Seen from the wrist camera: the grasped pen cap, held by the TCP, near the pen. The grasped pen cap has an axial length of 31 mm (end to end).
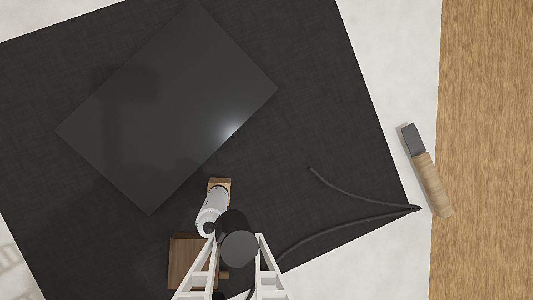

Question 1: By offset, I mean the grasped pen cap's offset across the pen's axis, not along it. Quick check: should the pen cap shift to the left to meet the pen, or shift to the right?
It should shift to the left.

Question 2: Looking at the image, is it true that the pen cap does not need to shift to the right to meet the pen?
Yes

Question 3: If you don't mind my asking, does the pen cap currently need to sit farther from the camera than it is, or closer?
farther

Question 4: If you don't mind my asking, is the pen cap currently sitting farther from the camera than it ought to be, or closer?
closer

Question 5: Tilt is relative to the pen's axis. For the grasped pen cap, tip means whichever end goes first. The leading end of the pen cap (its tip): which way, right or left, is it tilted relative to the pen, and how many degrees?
Left, 7°

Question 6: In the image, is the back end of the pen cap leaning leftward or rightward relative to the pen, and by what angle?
Rightward, 7°

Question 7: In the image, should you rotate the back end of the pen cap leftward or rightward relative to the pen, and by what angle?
Leftward, 7°
